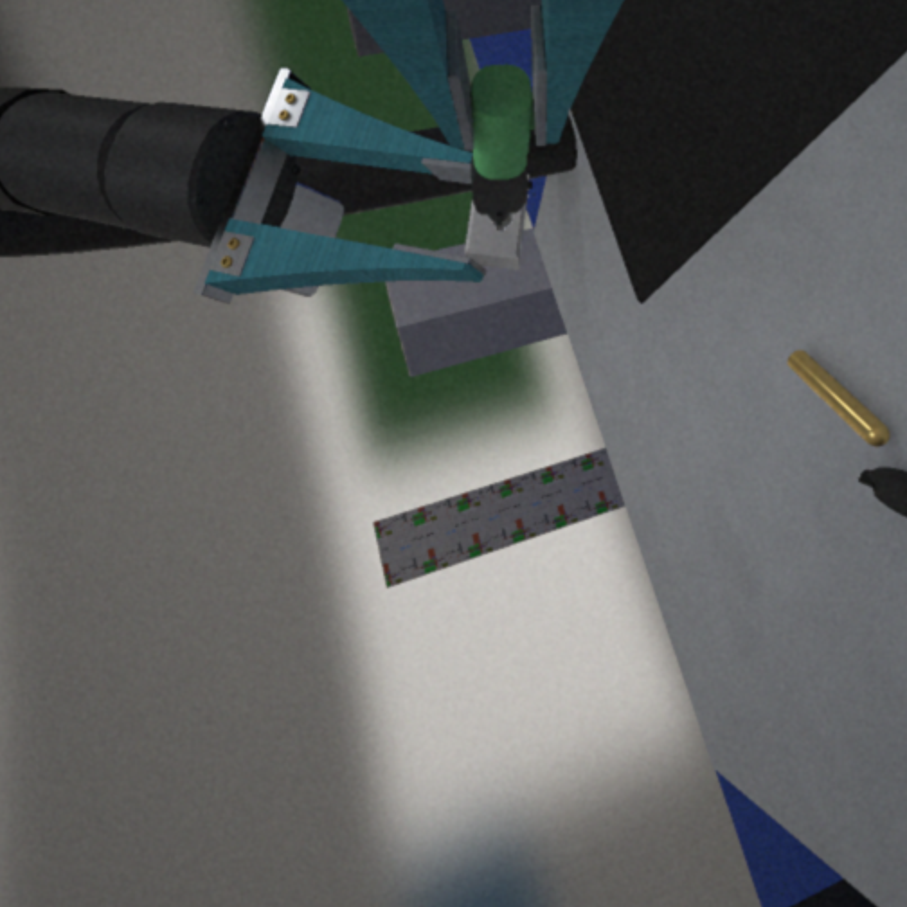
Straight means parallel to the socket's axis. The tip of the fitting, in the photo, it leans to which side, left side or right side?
left

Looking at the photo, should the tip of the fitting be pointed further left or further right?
It should be pointed further right.

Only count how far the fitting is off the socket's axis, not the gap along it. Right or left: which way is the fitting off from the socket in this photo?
It's off to the left.

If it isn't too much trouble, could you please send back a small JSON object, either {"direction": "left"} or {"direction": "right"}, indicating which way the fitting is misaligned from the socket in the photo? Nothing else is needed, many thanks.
{"direction": "left"}

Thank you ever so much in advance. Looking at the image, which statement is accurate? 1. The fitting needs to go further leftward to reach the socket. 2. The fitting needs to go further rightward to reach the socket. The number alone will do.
2

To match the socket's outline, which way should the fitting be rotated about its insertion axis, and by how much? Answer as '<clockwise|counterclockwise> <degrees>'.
clockwise 12

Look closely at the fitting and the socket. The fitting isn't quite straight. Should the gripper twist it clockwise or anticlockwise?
clockwise

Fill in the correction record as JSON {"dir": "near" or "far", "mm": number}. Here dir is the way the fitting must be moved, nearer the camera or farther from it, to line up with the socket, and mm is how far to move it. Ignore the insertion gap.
{"dir": "far", "mm": 3.3}
